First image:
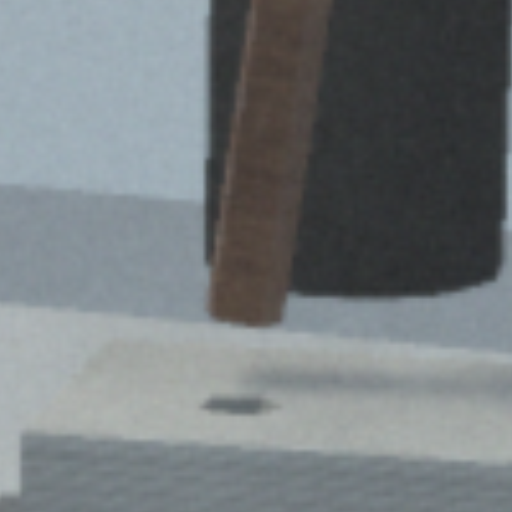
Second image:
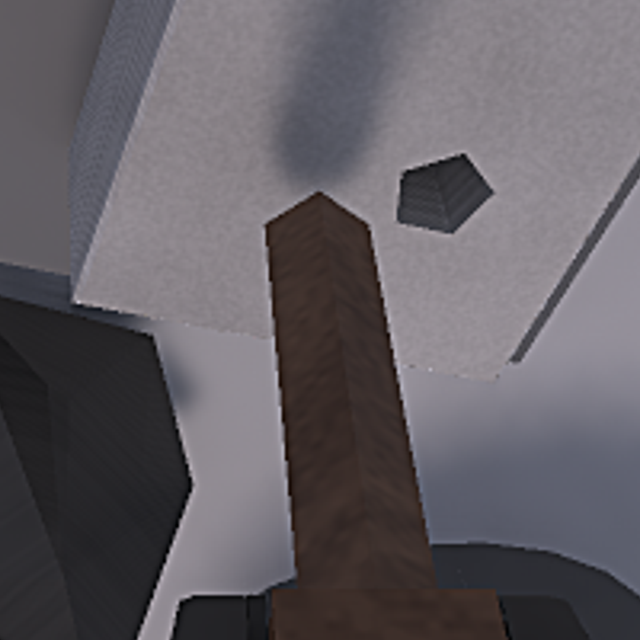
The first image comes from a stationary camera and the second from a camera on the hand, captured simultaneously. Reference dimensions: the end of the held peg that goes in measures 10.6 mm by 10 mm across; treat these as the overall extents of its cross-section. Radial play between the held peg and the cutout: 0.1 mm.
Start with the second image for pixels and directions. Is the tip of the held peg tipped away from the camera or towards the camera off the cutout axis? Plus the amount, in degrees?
Away, 8 deg
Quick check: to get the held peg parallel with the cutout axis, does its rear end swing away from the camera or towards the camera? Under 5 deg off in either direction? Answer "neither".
Away
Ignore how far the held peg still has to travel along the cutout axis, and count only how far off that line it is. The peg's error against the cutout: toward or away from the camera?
Toward
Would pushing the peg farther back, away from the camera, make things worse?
No
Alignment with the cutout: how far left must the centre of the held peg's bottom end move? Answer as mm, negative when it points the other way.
-13.6
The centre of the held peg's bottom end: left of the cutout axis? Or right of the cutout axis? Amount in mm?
Left, 13.6 mm
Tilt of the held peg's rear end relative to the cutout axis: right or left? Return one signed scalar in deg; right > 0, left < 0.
-1
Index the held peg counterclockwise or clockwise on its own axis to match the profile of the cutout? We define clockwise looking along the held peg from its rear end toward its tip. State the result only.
Clockwise
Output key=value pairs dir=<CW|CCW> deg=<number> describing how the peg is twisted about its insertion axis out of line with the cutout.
dir=CCW deg=17
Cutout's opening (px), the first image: [239, 405]
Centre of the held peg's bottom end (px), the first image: [240, 321]
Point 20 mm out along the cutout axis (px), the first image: [242, 254]
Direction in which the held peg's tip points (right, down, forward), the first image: [-0.16, 0.96, 0.22]
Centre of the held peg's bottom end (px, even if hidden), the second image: [315, 235]
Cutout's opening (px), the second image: [441, 195]
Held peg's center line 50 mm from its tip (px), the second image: [362, 578]
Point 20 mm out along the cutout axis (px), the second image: [477, 323]
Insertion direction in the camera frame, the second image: [-0.06, -0.74, 0.67]
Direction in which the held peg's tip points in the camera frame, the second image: [0.00, -0.64, 0.77]
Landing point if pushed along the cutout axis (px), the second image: [306, 187]
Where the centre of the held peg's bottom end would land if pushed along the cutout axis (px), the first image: [239, 379]
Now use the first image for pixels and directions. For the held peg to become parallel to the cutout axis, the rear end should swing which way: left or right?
Left
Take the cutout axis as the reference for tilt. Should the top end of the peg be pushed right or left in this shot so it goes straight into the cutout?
Left.
